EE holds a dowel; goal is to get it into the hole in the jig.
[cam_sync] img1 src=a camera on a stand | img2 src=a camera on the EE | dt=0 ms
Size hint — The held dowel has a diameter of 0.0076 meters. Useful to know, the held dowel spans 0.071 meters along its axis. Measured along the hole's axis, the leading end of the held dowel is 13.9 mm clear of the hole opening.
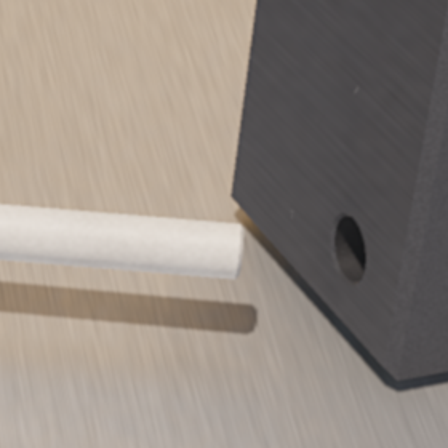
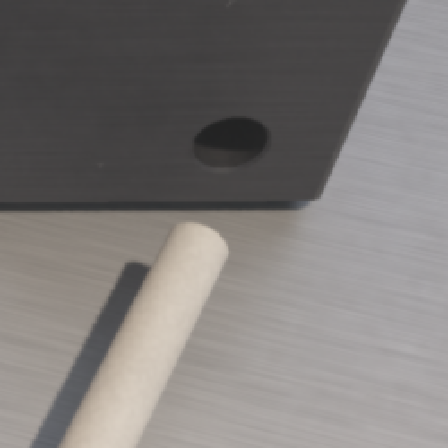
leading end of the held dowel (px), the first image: (241,251)
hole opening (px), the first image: (347,249)
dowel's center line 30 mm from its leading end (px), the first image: (22,234)
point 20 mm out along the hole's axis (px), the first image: (217,270)
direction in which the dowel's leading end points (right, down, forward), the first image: [1.00, 0.08, -0.02]
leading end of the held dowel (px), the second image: (199,241)
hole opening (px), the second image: (230,146)
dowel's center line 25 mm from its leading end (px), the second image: (116,409)
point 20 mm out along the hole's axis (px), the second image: (246,280)
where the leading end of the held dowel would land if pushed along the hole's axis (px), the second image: (190,151)
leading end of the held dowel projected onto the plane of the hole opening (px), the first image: (330,237)
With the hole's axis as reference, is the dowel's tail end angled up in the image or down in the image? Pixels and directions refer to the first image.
up
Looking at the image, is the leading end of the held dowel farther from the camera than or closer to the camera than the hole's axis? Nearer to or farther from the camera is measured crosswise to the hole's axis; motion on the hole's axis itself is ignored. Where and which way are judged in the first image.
farther
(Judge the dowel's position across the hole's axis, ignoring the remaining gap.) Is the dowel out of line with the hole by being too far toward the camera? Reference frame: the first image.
No
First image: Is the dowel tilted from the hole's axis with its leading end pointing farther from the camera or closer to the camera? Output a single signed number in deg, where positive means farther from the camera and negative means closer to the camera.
-23
